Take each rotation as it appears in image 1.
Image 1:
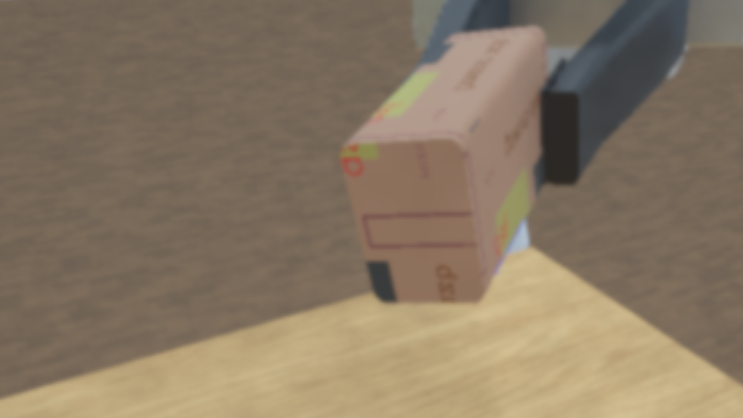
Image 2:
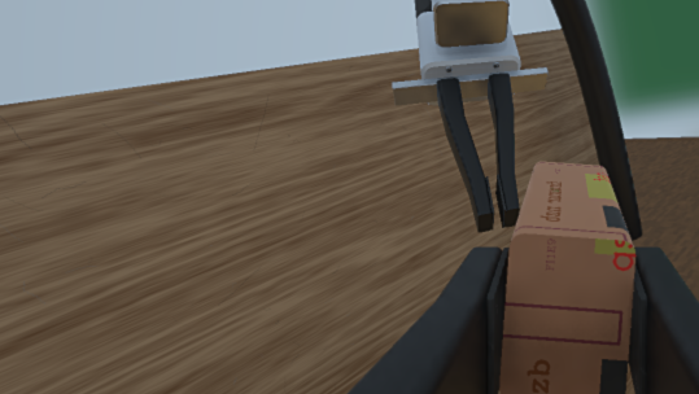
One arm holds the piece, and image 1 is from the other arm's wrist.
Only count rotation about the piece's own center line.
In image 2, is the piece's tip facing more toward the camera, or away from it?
away

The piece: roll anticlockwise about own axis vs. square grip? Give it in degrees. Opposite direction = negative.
4

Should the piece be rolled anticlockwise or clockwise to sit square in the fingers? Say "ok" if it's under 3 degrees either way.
clockwise
